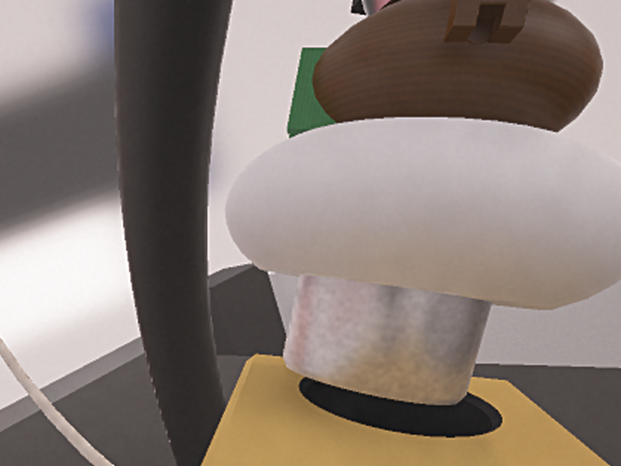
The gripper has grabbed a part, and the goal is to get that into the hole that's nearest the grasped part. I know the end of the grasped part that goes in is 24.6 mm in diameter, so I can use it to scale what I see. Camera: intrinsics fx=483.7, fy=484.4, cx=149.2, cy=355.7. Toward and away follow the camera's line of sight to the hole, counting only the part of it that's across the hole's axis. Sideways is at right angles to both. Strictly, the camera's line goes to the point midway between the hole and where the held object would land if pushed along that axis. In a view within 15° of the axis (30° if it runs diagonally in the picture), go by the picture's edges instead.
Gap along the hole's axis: 3.0 mm

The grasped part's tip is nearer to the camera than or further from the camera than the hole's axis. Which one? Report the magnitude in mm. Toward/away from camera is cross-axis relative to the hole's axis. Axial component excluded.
Nearer, 3.1 mm
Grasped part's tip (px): [366, 379]
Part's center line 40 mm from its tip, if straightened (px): [416, 71]
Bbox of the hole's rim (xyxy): [305, 370, 493, 433]
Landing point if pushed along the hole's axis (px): [363, 398]
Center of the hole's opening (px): [392, 397]

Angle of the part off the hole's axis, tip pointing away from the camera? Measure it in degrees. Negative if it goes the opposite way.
-8.5

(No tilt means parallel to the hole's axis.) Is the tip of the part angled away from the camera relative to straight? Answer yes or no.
no

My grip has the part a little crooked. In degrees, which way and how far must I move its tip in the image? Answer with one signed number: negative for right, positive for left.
-3.7°

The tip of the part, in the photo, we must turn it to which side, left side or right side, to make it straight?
right
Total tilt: 9.3 degrees
